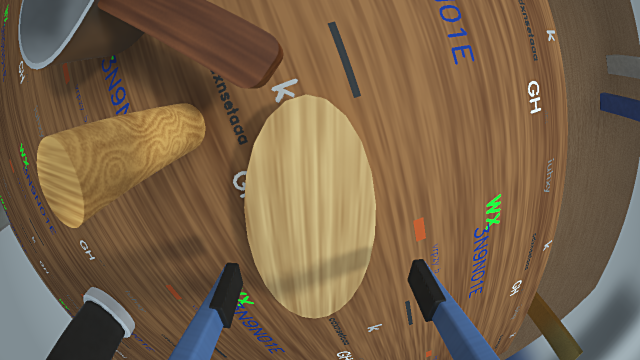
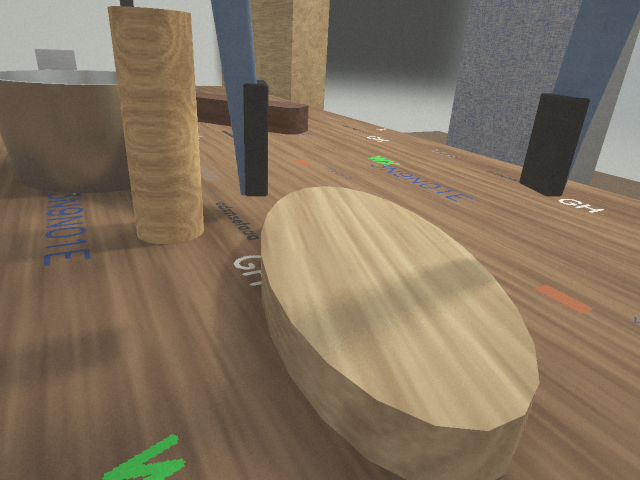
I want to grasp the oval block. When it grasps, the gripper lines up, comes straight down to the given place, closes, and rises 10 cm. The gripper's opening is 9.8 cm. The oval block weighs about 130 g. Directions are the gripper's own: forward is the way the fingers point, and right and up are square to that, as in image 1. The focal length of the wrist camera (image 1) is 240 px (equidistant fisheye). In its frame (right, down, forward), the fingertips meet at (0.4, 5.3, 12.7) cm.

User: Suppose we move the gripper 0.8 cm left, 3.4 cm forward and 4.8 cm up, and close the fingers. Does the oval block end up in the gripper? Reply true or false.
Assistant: true
